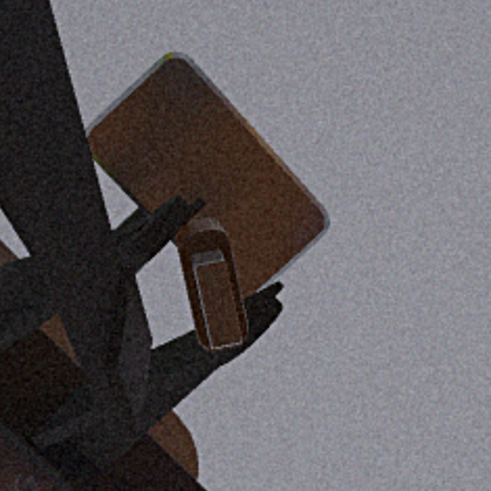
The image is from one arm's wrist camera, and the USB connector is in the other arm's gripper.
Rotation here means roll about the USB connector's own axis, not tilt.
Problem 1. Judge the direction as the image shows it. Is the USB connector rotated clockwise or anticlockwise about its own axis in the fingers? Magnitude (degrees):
31° clockwise

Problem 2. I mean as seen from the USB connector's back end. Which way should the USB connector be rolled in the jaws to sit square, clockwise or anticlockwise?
Clockwise
